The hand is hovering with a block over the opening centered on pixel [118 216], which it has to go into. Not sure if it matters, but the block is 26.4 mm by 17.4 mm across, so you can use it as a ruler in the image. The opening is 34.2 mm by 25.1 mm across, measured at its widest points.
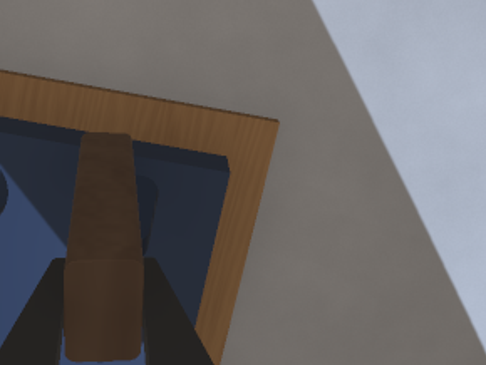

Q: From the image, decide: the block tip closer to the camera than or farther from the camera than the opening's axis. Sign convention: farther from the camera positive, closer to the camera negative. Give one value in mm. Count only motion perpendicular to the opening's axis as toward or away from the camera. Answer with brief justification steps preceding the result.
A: Leading end at (106, 168), opening at (118, 216)
Gap along the axis ≈ 2.8 mm
Pushed straight in, it lands at (107, 165)
Its miss has a component of 46.8 px closer to the camera
Scale that way ≈ 2.57 px/mm
Offset = 46.8 / 2.57 = 18.2 mm
Answer: -18.2
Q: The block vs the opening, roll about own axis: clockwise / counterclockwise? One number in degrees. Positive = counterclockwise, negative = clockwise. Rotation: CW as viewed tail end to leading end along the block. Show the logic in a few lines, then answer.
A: Across its leading end, its midline runs from (80, 167) to (131, 168)
Matched to the opening, that would run from (81, 164) to (130, 171)
So it's rolled about 8° counterclockwise
Answer: 8
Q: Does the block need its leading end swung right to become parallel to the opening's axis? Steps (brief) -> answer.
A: Leading end at (106, 168)
50 mm back along its center line: (104, 242)
If it were straight, that would be at (85, 238)
The difference has a component of 20.3 px right
At about 3.73 px/mm, that's 20.3 / 3.73 = 5.4 mm
Its tail end leans asin(5.4 / 50) = 6° that way, so its leading end points left
Answer: Yes
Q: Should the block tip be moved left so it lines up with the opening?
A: No
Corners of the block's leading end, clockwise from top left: (81, 132), (132, 132), (130, 202), (80, 202)
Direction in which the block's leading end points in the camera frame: [-0.10, -0.30, 0.95]
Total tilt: 6°
